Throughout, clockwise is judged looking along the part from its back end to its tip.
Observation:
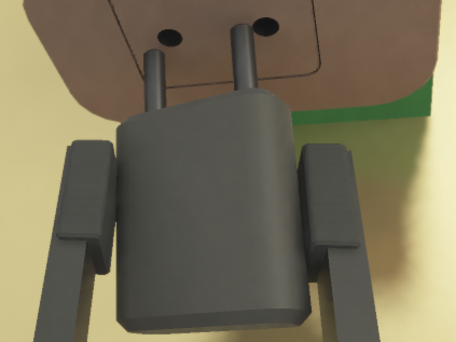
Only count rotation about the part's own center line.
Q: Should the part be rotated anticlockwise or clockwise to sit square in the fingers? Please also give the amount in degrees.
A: 26° clockwise
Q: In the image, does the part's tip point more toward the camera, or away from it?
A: Away
